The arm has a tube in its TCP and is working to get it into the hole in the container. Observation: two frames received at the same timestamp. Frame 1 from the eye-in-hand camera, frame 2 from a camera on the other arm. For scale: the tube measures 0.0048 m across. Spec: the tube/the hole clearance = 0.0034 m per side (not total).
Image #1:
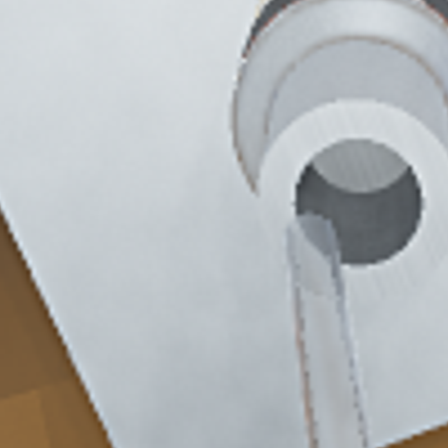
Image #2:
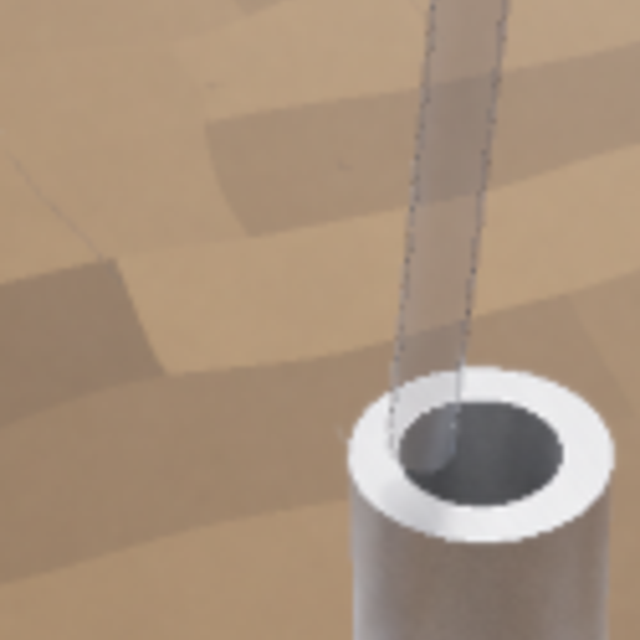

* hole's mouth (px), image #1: (358, 202)
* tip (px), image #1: (309, 239)

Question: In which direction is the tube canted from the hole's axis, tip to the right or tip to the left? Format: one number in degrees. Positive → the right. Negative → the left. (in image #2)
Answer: -5

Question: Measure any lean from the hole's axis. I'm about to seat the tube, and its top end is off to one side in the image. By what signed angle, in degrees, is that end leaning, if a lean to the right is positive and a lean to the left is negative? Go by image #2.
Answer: 5°
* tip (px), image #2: (420, 445)
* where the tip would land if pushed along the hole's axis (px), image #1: (310, 231)

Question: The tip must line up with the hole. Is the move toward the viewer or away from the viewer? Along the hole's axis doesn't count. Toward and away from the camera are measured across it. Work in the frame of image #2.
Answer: away

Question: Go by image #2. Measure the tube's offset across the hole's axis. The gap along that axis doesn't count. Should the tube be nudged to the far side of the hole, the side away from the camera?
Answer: Yes
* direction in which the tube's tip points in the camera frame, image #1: [-0.13, -0.54, 0.83]
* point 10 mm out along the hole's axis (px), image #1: (357, 229)

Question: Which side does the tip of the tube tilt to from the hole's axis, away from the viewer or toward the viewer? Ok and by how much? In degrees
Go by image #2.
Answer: away, 7°

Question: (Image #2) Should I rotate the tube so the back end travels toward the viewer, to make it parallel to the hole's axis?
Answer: no

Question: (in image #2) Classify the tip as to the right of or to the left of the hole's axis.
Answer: left
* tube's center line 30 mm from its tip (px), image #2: (457, 112)
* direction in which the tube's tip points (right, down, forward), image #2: [-0.07, 0.74, 0.67]
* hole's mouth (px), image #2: (480, 452)
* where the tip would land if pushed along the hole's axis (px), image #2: (420, 479)
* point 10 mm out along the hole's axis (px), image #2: (481, 338)
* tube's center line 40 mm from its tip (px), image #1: (338, 432)

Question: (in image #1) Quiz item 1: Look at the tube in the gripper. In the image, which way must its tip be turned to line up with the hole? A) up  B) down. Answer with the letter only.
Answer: B

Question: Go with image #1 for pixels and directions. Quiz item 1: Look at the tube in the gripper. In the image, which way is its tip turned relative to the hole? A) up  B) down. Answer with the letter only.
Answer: A

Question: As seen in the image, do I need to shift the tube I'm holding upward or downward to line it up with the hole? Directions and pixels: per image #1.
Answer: upward

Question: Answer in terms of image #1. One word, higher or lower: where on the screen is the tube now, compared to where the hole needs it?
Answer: lower
